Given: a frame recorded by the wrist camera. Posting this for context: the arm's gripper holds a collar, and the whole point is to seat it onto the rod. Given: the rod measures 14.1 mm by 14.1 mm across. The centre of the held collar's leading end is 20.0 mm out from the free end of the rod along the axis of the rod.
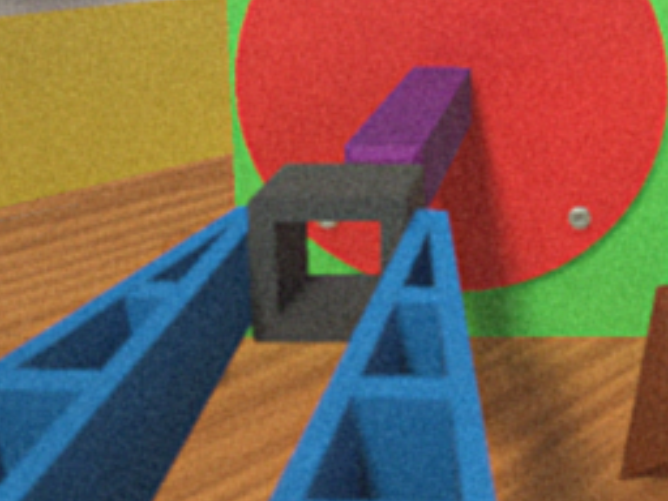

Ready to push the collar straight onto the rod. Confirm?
Yes. It's lined up and straight, so push it straight on.

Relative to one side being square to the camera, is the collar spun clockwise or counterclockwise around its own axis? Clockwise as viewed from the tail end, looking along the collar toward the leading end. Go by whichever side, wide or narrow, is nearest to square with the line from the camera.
counterclockwise

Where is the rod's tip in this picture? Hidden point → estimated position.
(382, 186)

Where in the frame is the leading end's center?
(355, 230)

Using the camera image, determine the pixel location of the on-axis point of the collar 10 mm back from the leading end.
(337, 256)

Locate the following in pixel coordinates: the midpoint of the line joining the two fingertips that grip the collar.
(345, 246)

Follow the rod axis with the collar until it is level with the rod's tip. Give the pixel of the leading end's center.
(383, 186)
